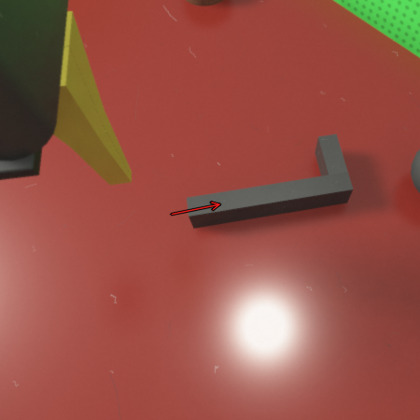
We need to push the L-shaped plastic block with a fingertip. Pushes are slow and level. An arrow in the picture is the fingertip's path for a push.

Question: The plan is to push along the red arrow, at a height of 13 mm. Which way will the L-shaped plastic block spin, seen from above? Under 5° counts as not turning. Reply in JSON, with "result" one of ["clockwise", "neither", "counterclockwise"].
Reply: {"result": "neither"}
